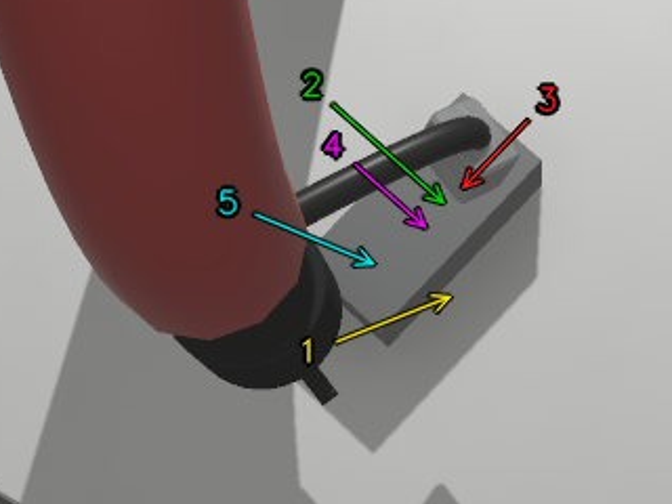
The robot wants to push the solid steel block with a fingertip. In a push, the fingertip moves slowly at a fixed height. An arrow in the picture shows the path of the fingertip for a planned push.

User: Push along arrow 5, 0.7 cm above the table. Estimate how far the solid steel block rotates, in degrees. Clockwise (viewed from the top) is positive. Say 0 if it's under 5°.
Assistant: -30
